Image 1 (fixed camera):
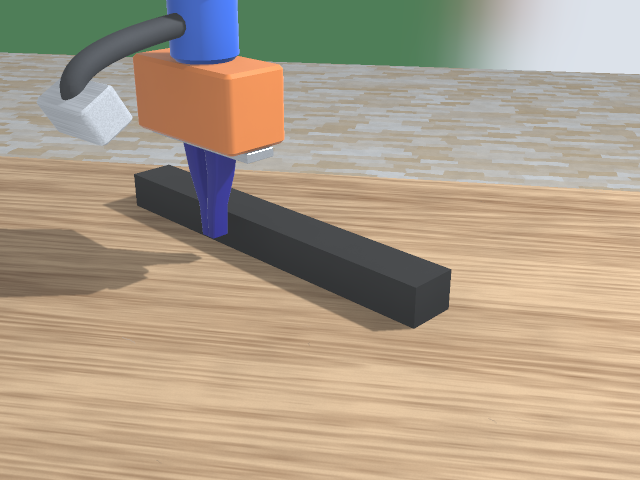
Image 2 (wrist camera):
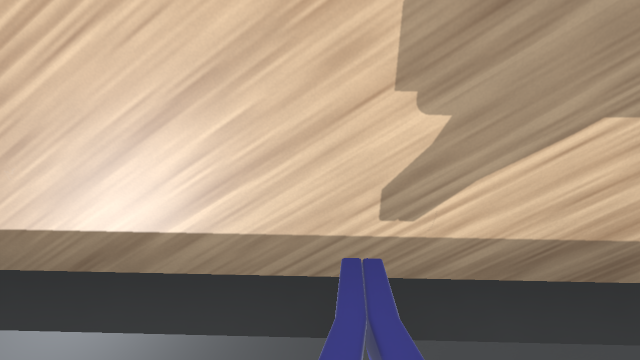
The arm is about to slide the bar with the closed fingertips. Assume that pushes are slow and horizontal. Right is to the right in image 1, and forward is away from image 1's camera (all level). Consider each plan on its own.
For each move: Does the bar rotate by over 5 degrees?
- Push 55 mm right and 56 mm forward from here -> Yes.
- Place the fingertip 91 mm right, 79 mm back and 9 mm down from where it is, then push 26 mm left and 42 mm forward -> No.
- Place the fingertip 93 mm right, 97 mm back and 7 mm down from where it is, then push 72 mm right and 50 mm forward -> Yes.
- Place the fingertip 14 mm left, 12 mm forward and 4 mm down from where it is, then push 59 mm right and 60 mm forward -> Yes.
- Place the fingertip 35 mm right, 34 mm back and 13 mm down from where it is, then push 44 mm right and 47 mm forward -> Yes.
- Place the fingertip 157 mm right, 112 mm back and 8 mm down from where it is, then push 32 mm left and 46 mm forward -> No.
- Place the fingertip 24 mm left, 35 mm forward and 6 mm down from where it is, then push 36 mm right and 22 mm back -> No.
